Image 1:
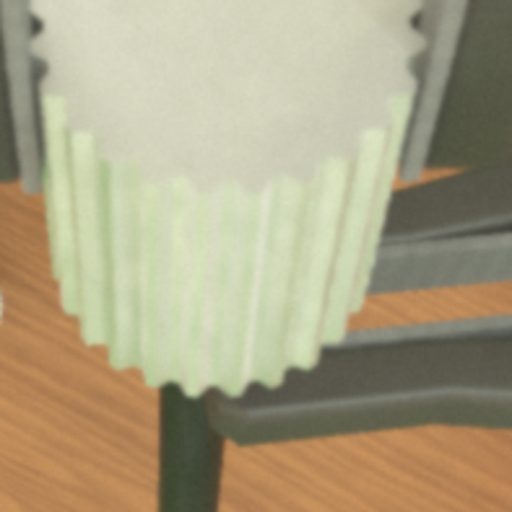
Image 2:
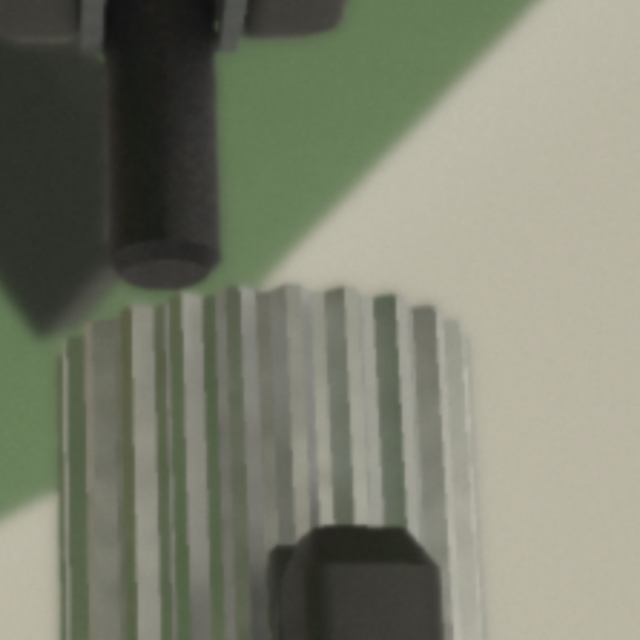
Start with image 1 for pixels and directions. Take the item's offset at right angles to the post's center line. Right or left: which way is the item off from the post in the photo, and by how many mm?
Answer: Right, 0.6 mm
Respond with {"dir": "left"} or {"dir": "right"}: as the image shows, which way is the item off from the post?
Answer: {"dir": "right"}
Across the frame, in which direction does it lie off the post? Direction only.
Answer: right
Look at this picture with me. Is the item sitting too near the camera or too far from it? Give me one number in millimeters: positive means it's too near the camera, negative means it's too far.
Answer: +4.9 mm
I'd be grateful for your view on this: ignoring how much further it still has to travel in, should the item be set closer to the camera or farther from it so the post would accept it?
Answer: farther
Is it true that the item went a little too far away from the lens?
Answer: No
